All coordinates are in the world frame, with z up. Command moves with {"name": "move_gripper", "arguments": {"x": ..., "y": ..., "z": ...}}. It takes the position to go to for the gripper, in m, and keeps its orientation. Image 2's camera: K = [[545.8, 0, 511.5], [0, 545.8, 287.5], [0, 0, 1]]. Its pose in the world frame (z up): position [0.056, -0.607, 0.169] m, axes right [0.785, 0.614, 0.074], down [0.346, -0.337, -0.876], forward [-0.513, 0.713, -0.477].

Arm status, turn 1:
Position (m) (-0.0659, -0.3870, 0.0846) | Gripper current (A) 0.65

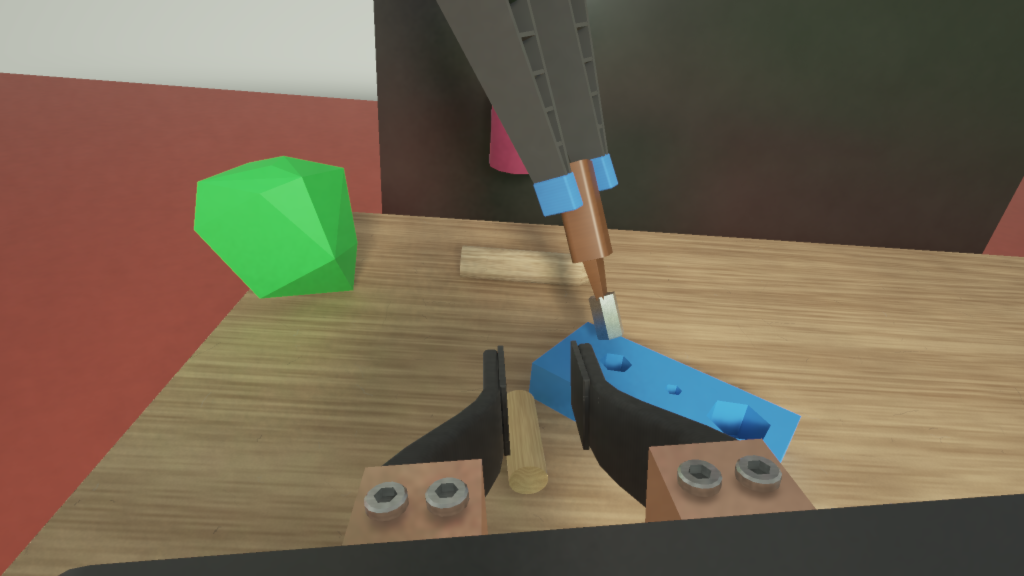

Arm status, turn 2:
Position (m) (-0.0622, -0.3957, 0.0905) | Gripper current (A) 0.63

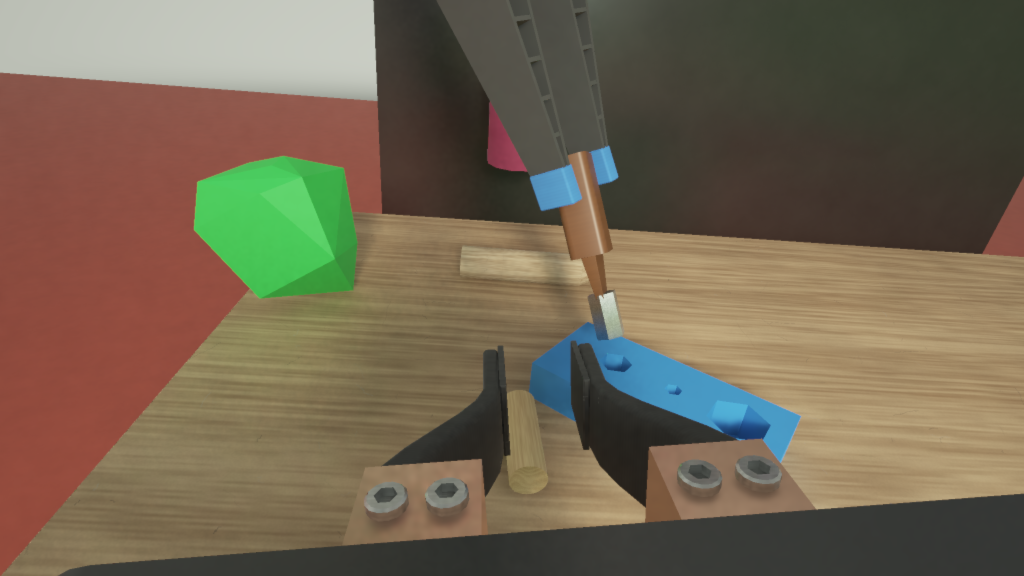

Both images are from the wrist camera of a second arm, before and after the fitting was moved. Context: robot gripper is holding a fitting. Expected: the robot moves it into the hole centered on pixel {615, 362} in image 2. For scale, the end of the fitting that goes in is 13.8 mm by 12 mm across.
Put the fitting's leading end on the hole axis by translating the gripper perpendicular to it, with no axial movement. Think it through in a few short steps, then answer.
Now at (-0.0622, -0.3957, 0.0905)
Move by (0.0049, -0.0003, 0.0000)
x: -0.0622 + 0.0049 = -0.0573
y: -0.3957 - 0.0003 = -0.3960
z: 0.0905 + 0.0000 = 0.0905
Final answer: {"name": "move_gripper", "arguments": {"x": -0.0573, "y": -0.3960, "z": 0.0905}}

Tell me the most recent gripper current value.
0.63 A

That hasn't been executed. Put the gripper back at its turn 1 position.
{"name": "move_gripper", "arguments": {"x": -0.0659, "y": -0.3870, "z": 0.0846}}
